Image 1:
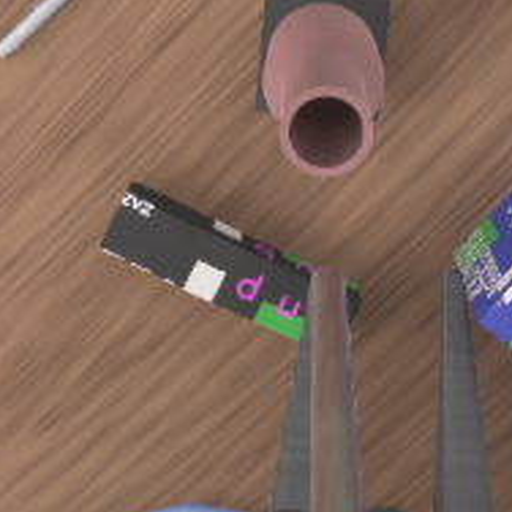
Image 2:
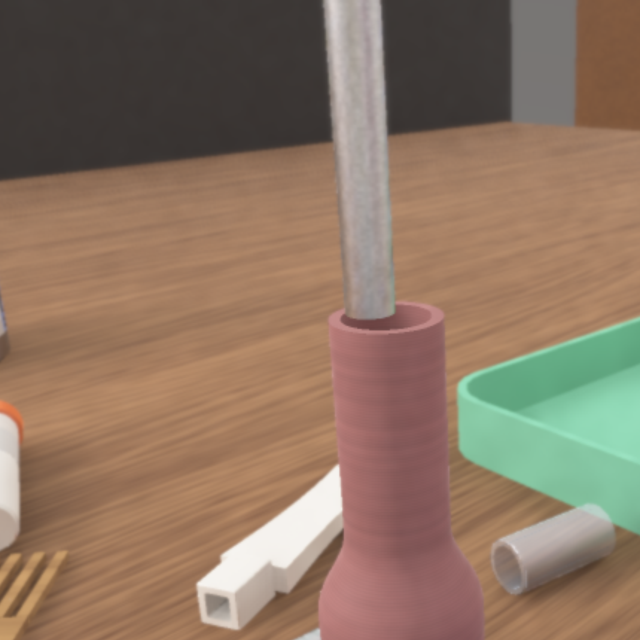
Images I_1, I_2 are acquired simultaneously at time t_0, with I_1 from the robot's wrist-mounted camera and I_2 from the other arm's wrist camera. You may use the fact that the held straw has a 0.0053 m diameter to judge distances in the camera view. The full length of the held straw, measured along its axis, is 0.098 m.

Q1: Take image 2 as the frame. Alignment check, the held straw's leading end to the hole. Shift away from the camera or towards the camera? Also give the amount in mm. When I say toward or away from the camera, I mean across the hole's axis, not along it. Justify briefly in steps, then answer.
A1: Image 2: leading end at (370, 312), hole at (386, 316)
Image 1: leading end at (328, 280), hole at (326, 132)
Let g be the gap along the axis, d the offset away from image 2's camera, and s the offset to the right in image 2
s ≈ -1.8 mm
In image 2 it looks 0.5 mm out along the axis: 0.96 g + 0.28 d = 0.5
In image 1 it looks 23.7 mm out along the axis: 0.23 g - 0.97 d - 0.04 s = 23.7
Solving: g = 7.1 mm, d = -22.7 mm
So: Away, 22.7 mm
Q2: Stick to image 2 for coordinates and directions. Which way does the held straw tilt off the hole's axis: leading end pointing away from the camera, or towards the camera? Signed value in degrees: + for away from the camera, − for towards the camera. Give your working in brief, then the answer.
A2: If it were straight, the held straw would be seen about 74° from end-on
It's seen about 74° from end-on
Its back end leans 74 - 74 = 0°
So: 0
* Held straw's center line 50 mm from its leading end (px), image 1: (333, 427)
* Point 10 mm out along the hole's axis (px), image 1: (327, 147)
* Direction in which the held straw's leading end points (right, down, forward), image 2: [0.01, 0.94, 0.34]
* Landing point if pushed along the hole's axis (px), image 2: (374, 376)
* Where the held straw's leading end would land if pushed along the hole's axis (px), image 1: (327, 265)
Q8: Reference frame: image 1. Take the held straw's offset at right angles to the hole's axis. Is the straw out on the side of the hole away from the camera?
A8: Yes
